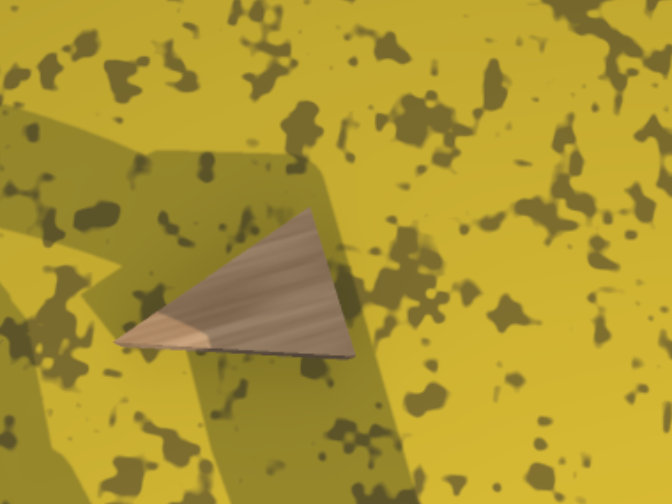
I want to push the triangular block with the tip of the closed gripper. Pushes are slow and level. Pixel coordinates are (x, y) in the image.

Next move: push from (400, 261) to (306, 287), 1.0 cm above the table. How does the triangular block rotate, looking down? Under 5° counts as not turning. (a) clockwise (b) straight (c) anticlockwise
b
